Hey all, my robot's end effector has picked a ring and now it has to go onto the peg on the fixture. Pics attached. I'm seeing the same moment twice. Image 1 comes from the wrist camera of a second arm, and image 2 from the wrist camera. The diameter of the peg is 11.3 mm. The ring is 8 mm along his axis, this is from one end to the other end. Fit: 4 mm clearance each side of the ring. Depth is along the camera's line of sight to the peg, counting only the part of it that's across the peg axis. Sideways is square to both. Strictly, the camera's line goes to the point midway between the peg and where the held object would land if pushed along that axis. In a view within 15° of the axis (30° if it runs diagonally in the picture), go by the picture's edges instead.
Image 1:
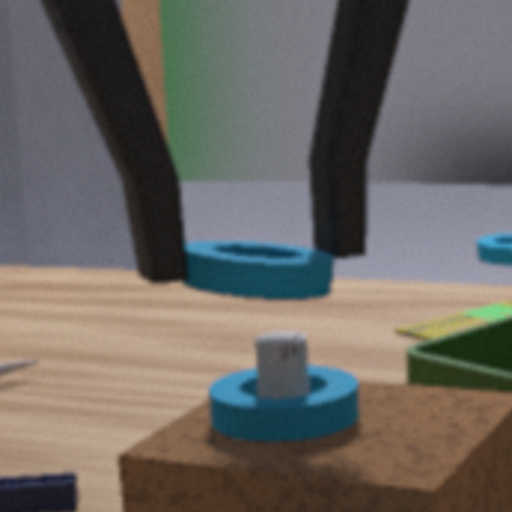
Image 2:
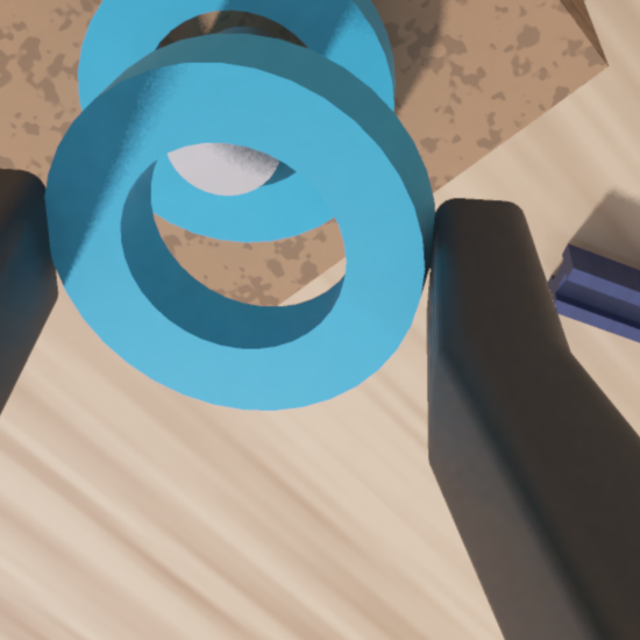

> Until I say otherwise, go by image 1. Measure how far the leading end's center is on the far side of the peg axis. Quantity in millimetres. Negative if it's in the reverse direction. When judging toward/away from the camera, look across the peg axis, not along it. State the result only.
-0.2

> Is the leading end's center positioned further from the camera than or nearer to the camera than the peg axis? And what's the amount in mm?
nearer, 0.2 mm

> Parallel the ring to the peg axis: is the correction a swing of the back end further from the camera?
no

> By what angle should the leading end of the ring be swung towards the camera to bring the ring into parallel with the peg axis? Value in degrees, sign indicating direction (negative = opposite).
-3

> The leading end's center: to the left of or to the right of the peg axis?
left

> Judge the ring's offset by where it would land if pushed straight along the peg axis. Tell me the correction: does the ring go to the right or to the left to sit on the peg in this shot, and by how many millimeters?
To the right, 4.8 millimeters
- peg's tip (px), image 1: (280, 338)
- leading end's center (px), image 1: (255, 286)
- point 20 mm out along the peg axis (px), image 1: (275, 247)
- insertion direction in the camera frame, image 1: [0.05, 0.96, 0.29]
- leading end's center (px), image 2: (256, 212)
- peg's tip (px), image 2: (223, 142)
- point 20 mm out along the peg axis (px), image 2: (188, 236)
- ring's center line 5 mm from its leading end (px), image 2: (241, 237)
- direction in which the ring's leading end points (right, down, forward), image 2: [0.12, -0.53, 0.84]
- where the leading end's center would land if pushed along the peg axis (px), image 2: (270, 159)
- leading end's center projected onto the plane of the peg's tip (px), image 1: (258, 339)
